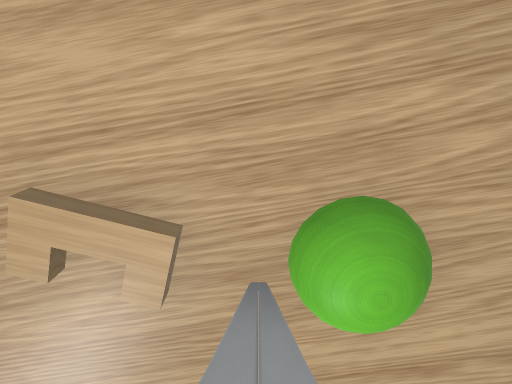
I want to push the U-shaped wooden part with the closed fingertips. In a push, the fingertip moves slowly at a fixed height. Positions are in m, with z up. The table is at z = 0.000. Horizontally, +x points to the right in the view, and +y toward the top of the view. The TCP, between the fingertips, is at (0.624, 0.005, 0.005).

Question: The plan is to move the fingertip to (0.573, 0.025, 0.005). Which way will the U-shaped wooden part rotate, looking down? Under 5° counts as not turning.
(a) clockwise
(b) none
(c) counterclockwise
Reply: b

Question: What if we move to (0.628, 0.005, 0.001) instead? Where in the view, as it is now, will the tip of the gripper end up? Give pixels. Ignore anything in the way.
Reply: (267, 280)

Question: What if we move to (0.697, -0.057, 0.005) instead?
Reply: (388, 382)

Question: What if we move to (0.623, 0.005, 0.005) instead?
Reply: (256, 285)

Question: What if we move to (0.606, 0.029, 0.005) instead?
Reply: (222, 242)
